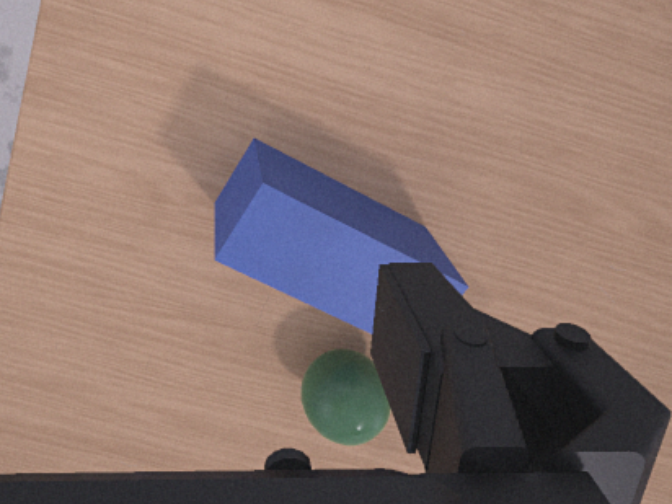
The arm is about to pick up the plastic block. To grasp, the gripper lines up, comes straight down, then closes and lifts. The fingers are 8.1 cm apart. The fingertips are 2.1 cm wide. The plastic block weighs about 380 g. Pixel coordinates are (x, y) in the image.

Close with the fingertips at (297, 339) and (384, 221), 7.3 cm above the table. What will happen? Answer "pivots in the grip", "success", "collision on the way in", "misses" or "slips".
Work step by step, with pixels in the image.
Way in: clear.
Between the pads: nothing. They close 0.8 cm short of it.
Answer: misses
